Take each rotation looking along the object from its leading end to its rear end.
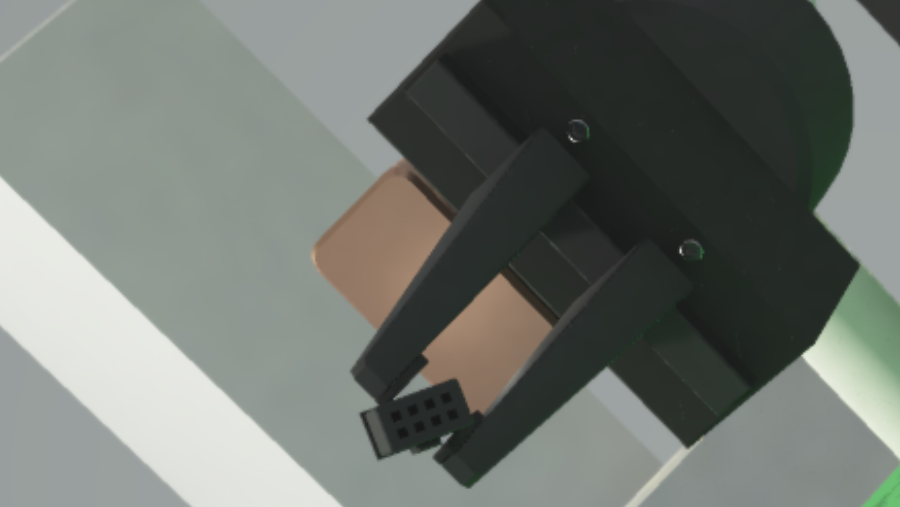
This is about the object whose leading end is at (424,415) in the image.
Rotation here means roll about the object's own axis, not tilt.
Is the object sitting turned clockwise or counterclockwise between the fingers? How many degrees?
24° clockwise
